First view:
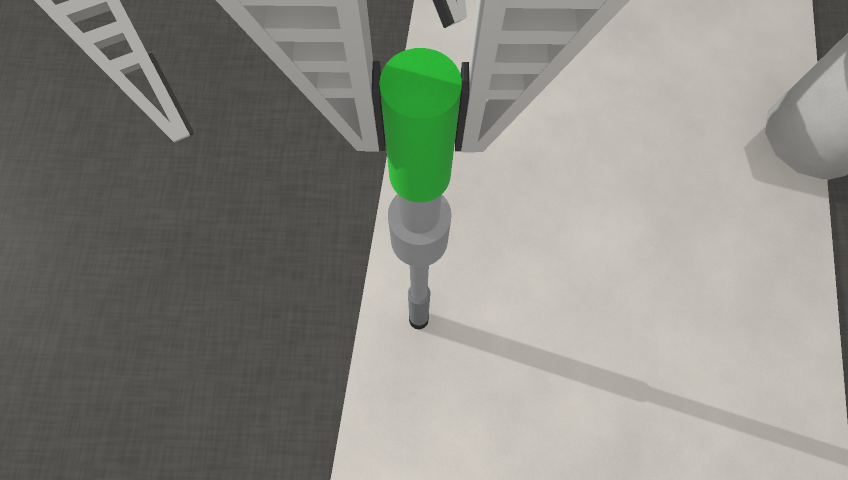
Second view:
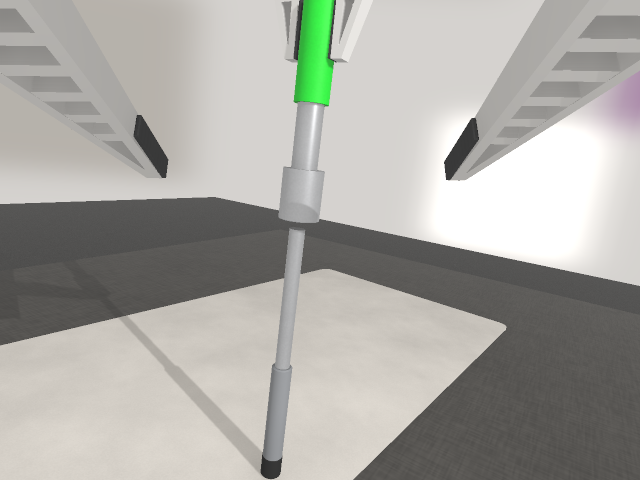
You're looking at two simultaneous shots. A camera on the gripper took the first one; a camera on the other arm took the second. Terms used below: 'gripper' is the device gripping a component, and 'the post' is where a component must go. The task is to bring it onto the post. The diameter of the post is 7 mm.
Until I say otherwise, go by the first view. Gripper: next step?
It's lined up and straight, so guide it straight on.
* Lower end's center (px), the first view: (419, 239)
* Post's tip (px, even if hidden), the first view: (419, 243)
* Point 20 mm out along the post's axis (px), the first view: (419, 222)
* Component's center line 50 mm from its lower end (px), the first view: (419, 171)
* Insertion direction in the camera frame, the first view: [-0.01, 0.32, 0.95]
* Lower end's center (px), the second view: (298, 219)
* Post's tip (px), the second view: (297, 228)
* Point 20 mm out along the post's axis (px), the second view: (302, 183)
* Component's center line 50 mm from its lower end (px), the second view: (311, 100)
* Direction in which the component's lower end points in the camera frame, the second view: [-0.11, 0.97, 0.20]
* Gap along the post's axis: 4 mm
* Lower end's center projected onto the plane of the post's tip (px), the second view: (297, 228)
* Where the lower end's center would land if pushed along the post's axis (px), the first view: (419, 244)
